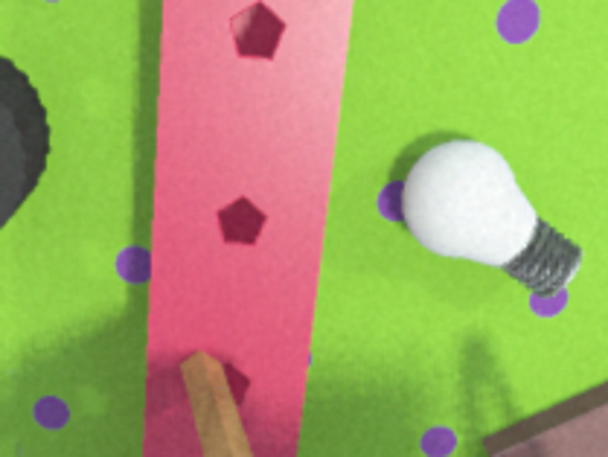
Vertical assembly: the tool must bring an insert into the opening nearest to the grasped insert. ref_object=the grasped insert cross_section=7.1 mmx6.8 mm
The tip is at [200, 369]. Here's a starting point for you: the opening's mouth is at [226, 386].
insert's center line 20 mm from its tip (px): [213, 414]
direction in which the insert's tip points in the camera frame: [-0.14, -0.48, 0.87]
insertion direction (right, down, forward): [0.00, -0.47, 0.88]
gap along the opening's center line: 0.6 mm
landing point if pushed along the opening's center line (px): [200, 368]
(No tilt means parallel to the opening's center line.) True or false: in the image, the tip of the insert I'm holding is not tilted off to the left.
False
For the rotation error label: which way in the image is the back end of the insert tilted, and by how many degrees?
Right, 8°
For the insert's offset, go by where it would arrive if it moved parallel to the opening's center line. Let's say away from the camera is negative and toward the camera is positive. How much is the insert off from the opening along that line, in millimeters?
+3.2 mm
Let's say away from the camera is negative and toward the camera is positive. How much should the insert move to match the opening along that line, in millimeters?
-3.2 mm
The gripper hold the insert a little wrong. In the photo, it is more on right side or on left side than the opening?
Left side
